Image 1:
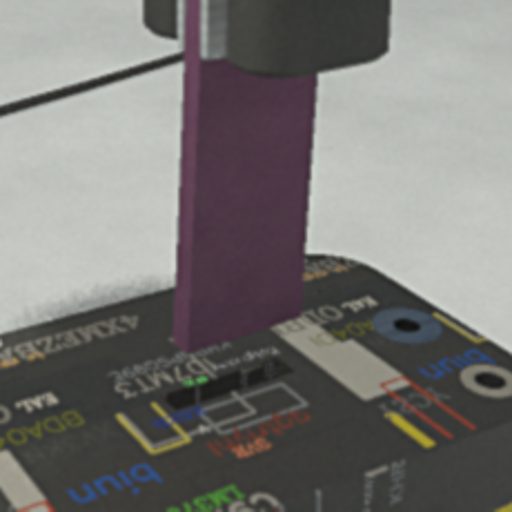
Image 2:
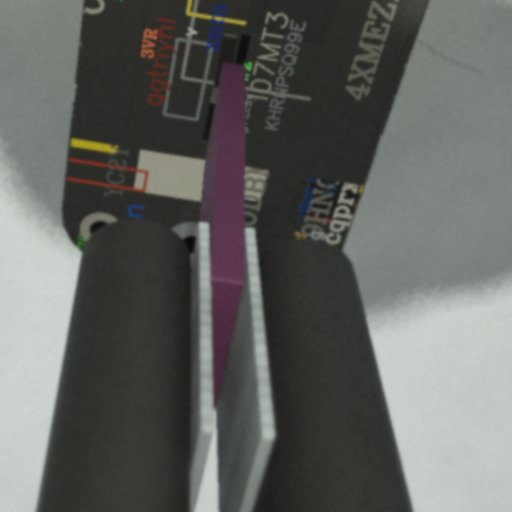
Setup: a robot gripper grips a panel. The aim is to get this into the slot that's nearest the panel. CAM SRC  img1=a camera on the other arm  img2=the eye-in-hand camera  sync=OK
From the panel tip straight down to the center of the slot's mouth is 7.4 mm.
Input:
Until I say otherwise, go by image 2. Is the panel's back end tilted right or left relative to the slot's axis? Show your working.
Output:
Tip at [223, 119]
30 mm back along its center line: [217, 240]
If it were straight, that would be at [224, 241]
The difference has a component of 6.9 px left
At about 8.39 px/mm, that's 6.9 / 8.39 = 0.8 mm
Its back end leans asin(0.8 / 30) = 2° that way, so its tip points right
=> Left

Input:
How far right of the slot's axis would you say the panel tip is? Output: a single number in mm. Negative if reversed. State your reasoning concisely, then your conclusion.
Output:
Tip at [223, 119], slot at [225, 89]
Gap along the axis ≈ 7.4 mm
Pushed straight in, it lands at [223, 96]
Its miss has a component of 1.9 px left
Scale that way ≈ 6.44 px/mm
Offset = 1.9 / 6.44 = 0.3 mm
=> -0.3

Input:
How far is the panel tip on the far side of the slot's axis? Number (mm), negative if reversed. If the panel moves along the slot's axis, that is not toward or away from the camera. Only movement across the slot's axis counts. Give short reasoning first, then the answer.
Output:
Image 2: tip at [223, 119], slot at [225, 89]
Image 1: tip at [238, 330], slot at [228, 383]
Let g be the gap along the axis, d the offset away from image 2's camera, and s the offset to the right in image 2
s ≈ -0.3 mm
In image 2 it looks 4.3 mm out along the axis: 0.45 g + 0.89 d = 4.3
In image 1 it looks 6.6 mm out along the axis: 0.85 g + 0.39 d + 0.36 s = 6.6
Solving: g = 7.4 mm, d = 1.1 mm
=> 1.1
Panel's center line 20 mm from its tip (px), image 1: [245, 190]
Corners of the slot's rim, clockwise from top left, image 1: [158, 395], [277, 357], [296, 371], [175, 411]
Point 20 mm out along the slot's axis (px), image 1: [233, 244]
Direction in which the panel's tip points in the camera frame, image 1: [-0.02, 0.96, 0.28]
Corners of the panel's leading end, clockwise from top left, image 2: [222, 61], [245, 65], [225, 172], [203, 169]
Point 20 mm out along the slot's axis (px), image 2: [226, 156]
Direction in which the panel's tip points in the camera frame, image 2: [0.09, -0.55, 0.83]
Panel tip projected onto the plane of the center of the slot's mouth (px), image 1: [236, 381]

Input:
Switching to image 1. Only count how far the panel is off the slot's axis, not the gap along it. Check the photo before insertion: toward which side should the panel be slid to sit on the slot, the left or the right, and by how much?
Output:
The left, 1.0 mm

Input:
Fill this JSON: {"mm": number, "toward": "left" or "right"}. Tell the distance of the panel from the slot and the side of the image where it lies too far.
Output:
{"mm": 1.0, "toward": "right"}
